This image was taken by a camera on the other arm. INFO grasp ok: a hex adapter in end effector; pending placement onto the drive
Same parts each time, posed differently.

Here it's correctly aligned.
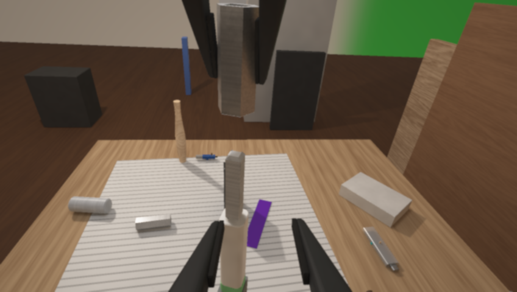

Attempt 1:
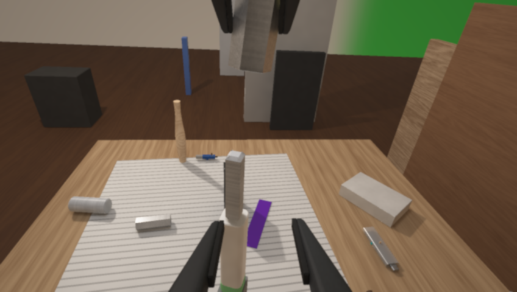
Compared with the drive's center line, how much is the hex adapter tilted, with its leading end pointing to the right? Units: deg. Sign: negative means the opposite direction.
-6
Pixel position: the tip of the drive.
(235, 153)
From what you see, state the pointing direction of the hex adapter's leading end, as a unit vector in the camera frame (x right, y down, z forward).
[-0.16, 0.89, 0.42]

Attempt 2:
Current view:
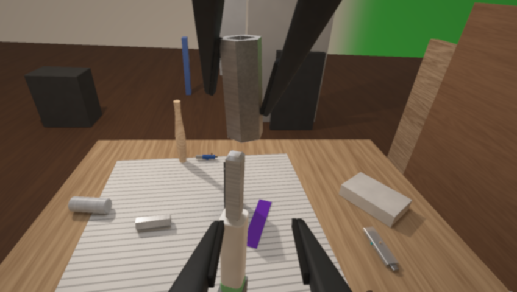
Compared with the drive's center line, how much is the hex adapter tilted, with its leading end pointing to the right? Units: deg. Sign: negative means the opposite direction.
5
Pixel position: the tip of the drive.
(235, 153)
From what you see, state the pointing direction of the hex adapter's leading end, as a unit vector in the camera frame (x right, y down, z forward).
[0.02, 0.87, 0.49]

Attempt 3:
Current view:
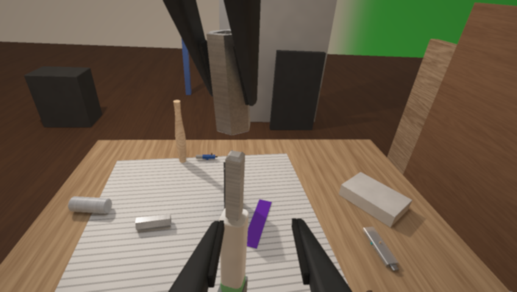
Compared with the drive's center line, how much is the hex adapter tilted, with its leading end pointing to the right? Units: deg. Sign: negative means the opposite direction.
5
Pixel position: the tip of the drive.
(235, 153)
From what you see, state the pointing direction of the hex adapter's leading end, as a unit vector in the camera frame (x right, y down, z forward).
[0.02, 0.87, 0.50]

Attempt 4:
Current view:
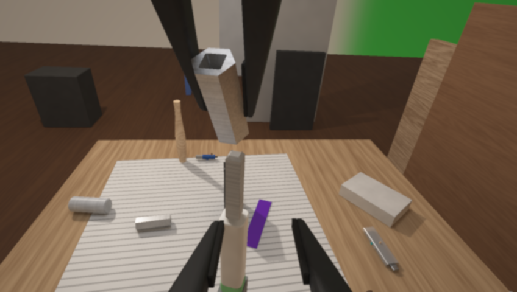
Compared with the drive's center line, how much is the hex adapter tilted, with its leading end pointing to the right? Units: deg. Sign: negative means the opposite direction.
10
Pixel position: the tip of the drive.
(235, 153)
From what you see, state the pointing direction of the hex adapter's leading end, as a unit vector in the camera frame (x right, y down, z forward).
[0.09, 0.57, 0.82]

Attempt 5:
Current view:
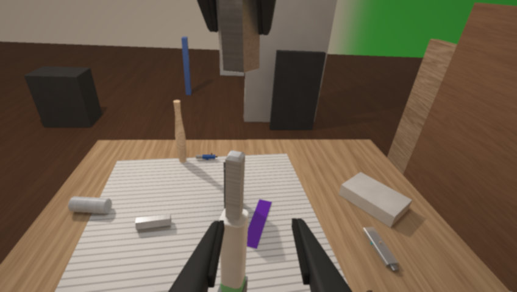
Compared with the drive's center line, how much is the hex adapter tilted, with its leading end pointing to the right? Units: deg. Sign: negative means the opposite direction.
3
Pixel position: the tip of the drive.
(235, 153)
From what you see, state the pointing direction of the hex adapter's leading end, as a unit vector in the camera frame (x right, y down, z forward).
[-0.01, 0.84, 0.54]

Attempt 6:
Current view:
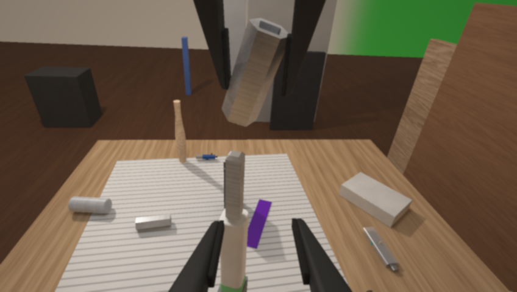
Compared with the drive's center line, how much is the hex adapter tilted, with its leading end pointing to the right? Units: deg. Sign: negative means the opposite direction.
-15
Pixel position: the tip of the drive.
(235, 153)
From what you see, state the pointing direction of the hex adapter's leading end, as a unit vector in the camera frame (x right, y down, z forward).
[-0.32, 0.70, 0.63]

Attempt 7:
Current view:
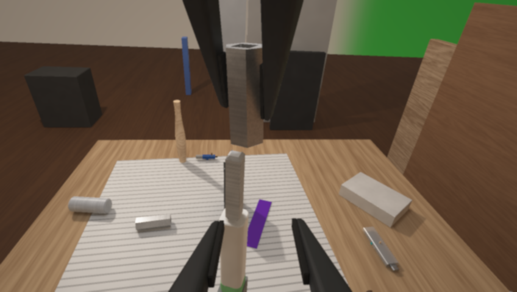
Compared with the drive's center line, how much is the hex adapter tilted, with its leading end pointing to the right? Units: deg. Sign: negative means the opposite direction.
3
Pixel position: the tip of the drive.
(235, 153)
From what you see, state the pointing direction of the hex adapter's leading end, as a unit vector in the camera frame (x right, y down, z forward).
[0.00, 0.88, 0.48]
